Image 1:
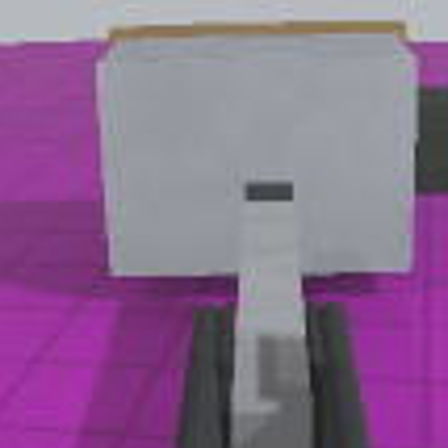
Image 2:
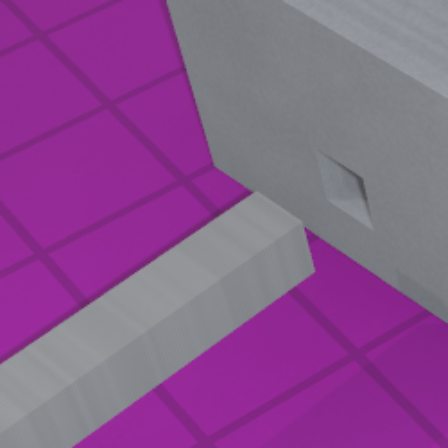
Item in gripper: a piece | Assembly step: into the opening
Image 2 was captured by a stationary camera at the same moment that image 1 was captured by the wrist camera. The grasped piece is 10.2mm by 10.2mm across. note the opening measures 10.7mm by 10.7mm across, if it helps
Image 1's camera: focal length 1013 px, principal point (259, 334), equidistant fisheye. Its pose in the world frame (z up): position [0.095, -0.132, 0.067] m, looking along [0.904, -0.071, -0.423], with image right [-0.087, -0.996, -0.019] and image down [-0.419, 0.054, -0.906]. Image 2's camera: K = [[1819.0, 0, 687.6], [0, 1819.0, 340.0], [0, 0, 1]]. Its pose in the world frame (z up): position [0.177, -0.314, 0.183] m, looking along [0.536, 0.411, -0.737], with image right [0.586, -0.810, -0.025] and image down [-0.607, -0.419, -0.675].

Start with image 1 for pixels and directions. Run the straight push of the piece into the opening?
Yes. It's lined up and straight, so slide it straight in.
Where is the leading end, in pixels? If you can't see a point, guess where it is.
(269, 223)
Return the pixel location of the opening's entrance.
(268, 205)
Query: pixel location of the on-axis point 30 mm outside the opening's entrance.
(269, 253)
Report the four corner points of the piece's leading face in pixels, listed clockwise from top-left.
(244, 200), (293, 200), (293, 246), (245, 246)
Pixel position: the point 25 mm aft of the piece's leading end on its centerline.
(269, 266)
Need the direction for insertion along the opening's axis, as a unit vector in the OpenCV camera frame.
[0.00, -0.42, 0.91]
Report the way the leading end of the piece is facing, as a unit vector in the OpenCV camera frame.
[0.00, -0.42, 0.91]
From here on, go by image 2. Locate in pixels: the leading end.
(286, 231)
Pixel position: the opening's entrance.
(344, 189)
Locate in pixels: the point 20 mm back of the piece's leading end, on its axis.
(177, 307)
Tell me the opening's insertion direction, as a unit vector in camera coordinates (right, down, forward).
[0.66, -0.57, 0.50]
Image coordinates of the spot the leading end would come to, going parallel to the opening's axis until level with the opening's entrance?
(344, 190)
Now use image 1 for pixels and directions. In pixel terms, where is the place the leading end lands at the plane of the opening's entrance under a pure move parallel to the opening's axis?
(268, 207)
